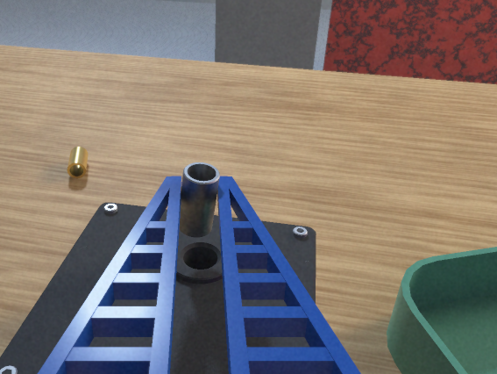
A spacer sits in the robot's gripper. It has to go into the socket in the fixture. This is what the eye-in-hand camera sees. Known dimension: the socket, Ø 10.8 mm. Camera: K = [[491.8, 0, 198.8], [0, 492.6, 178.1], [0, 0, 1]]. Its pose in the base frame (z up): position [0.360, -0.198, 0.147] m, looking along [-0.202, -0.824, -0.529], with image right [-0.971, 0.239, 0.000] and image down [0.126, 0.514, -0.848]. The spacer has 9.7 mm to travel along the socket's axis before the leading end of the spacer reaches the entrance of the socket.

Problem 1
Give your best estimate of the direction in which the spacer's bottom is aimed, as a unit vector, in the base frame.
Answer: [0.08, -0.10, -0.99]
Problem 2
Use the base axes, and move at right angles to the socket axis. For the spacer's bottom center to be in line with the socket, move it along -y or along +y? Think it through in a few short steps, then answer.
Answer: Move right ≈ 1.6 mm, along [-0.97, 0.23, 0.00]
Move farther from the camera ≈ -2.5 mm, along [-0.23, -0.97, 0.00]
y: 1.6 × 0.23 + -2.5 × -0.97 = 2.8 mm
Answer: +y
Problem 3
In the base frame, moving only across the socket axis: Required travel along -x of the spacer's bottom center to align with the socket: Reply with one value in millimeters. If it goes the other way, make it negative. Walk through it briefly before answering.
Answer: Move right ≈ 1.6 mm, along [-0.97, 0.23, 0.00]
Move farther from the camera ≈ -2.5 mm, along [-0.23, -0.97, 0.00]
x: 1.6 × -0.97 + -2.5 × -0.23 = -1.0 mm
Answer: 1.0
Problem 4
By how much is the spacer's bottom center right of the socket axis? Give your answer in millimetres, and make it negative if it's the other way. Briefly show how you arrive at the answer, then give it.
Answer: Bottom at (195, 225), socket at (200, 255)
Gap along the axis ≈ 9.7 mm
Pushed straight in, it lands at (195, 250)
Its miss has a component of 5.2 px left
Scale that way ≈ 3.19 px/mm
Offset = 5.2 / 3.19 = 1.6 mm
Answer: -1.6
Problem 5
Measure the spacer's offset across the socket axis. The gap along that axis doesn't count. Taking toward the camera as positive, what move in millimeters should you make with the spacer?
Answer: 2.5 mm
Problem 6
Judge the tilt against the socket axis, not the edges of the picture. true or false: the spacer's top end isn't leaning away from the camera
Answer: true
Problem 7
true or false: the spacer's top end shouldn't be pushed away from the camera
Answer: false
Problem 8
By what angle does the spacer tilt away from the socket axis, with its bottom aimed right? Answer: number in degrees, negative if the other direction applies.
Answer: -6
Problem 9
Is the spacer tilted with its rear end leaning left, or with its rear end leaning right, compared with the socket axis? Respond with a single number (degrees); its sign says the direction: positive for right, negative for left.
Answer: 6
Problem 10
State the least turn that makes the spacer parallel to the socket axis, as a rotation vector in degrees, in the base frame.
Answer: [6, 4, 0]
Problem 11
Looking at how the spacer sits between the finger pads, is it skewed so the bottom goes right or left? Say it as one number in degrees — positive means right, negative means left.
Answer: -6
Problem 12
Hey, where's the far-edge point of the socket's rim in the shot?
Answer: (200, 244)
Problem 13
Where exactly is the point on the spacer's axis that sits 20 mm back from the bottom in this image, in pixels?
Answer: (201, 172)
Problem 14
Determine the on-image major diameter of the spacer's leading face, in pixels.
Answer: 34 px
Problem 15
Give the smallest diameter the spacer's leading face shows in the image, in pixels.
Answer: 23 px
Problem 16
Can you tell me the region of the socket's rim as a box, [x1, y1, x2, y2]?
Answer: [183, 244, 217, 267]
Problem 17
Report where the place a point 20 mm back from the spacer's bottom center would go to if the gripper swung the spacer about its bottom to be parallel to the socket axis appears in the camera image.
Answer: (194, 169)
